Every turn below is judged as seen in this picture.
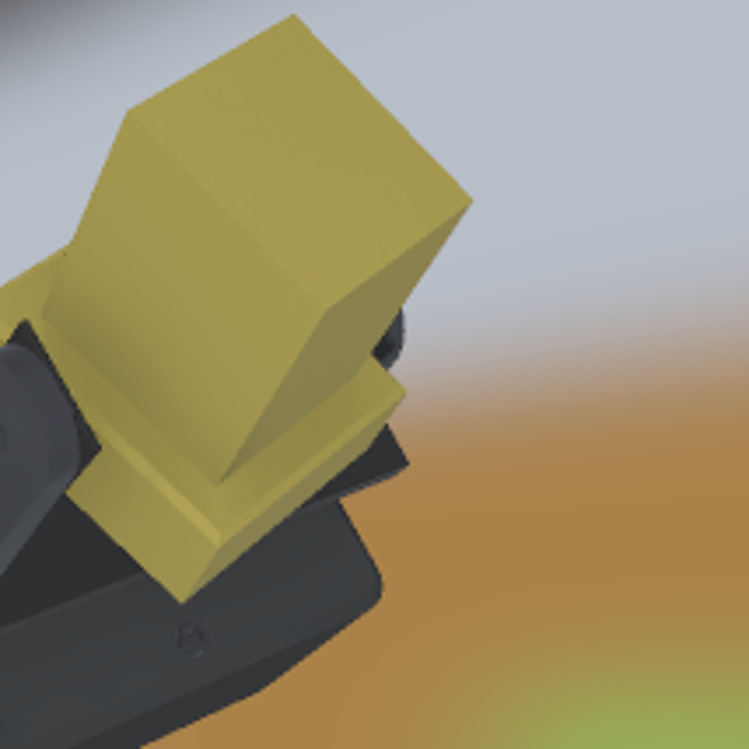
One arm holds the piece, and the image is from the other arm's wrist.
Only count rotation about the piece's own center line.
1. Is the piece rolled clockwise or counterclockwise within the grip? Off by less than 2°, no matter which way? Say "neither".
Counterclockwise
